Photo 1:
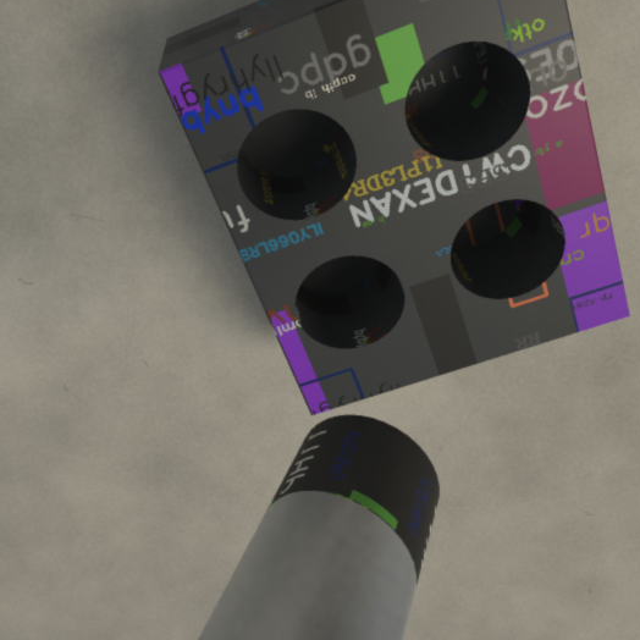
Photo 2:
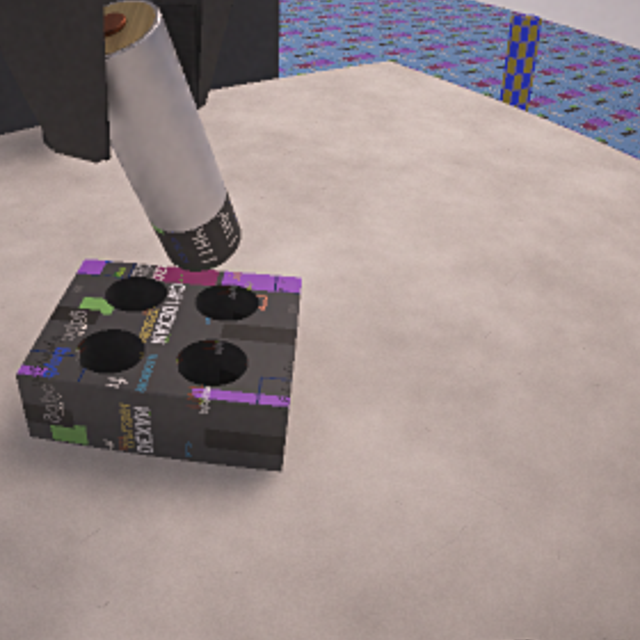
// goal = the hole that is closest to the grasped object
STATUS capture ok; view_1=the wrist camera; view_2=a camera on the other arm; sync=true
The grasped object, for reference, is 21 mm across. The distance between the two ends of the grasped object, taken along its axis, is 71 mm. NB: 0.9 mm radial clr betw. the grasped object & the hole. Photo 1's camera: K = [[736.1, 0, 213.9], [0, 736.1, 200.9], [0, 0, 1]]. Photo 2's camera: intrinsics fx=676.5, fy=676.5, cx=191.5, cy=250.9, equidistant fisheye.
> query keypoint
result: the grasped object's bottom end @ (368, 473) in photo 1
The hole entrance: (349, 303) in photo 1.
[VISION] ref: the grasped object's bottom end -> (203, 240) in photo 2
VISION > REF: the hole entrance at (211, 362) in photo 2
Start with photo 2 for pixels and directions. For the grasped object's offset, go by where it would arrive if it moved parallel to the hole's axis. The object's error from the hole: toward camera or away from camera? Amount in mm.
Toward camera, 4.4 mm.
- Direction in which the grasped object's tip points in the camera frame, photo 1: [0.43, -0.34, 0.84]
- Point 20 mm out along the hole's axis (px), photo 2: (212, 310)
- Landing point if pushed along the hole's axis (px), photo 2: (204, 371)
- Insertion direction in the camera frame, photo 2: [0.02, 0.86, 0.51]
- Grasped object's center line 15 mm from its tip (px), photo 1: (339, 546)
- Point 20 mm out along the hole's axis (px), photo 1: (368, 363)
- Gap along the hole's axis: 46.2 mm
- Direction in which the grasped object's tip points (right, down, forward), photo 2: [0.28, 0.60, 0.75]
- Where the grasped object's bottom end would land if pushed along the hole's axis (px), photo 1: (325, 305)
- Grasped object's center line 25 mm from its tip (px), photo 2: (176, 177)

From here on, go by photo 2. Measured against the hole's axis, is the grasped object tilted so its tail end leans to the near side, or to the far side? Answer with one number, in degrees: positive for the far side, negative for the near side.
-21

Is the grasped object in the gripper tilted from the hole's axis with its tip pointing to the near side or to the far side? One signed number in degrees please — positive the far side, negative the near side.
+21

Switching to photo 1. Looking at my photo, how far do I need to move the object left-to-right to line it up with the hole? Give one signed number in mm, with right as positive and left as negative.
+4.8 mm

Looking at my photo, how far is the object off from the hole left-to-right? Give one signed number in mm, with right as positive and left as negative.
-4.8 mm
